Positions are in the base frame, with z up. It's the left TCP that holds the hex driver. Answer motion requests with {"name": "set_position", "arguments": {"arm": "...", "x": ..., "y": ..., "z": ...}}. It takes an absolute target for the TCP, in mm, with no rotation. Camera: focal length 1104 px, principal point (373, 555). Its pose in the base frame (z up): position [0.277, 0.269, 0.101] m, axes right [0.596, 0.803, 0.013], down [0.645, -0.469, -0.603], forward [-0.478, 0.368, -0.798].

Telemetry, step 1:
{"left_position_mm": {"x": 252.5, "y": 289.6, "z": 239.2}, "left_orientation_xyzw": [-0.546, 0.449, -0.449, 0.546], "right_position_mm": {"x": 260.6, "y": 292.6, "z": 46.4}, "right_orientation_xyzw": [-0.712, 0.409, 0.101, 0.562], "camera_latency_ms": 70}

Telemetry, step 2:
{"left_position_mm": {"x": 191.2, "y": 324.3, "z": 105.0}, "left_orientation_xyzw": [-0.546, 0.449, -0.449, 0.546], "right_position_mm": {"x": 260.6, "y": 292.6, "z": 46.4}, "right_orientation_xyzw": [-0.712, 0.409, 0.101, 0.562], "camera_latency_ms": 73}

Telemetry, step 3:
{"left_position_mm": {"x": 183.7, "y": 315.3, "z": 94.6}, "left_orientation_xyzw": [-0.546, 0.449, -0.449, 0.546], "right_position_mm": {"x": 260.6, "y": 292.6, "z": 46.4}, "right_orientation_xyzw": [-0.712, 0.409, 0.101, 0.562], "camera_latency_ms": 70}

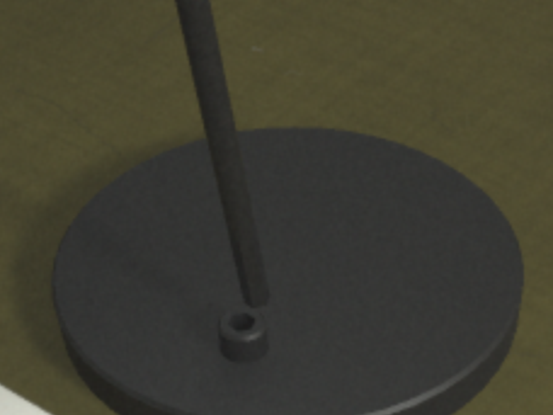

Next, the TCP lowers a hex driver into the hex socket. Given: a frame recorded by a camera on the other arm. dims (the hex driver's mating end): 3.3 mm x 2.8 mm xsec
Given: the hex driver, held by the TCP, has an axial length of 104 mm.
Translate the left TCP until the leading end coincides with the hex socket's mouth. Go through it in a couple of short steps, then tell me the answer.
Now at {"x": 183.7, "y": 315.3, "z": 94.6}
Move by {"x": -1.4, "y": -1.7, "z": -3.4}
x: 183.7 - 1.4 = 182.3
y: 315.3 - 1.7 = 313.6
z: 94.6 - 3.4 = 91.2
So: {"name": "set_position", "arguments": {"arm": "left", "x": 182.3, "y": 313.6, "z": 91.2}}

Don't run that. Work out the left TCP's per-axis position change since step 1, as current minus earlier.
{"x": -68.8, "y": 25.7, "z": -144.6}

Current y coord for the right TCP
292.6 mm
